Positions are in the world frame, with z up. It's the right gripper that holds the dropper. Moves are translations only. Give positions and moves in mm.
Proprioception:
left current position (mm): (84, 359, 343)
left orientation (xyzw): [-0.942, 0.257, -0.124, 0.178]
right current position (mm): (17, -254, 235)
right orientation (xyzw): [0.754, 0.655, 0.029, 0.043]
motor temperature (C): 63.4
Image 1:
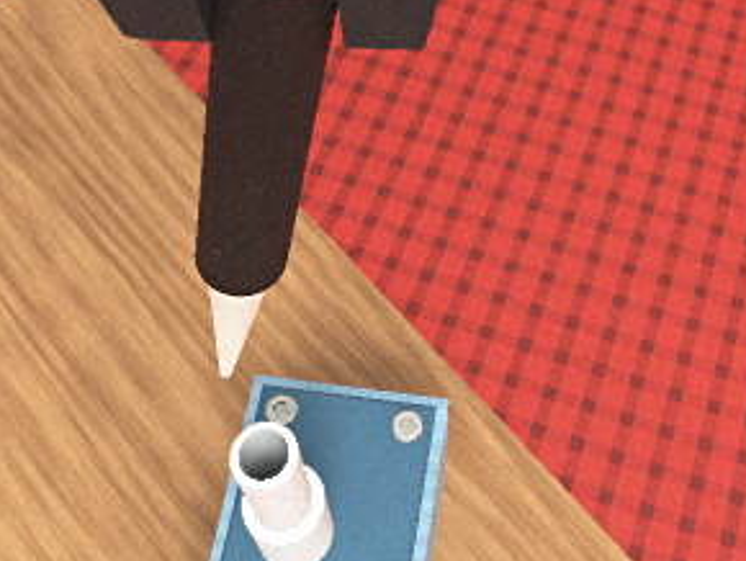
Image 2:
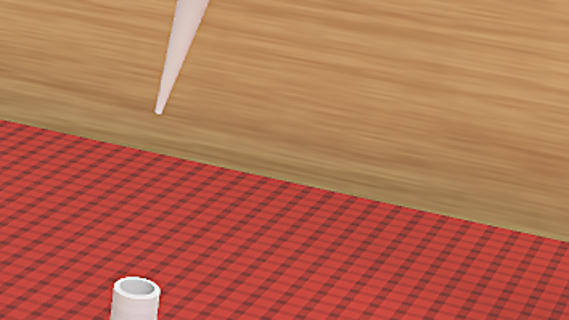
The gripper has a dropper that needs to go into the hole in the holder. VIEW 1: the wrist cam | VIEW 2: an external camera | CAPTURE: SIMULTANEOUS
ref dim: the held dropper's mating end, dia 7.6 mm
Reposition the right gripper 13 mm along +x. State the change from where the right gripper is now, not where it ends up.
(13, 0, 0)
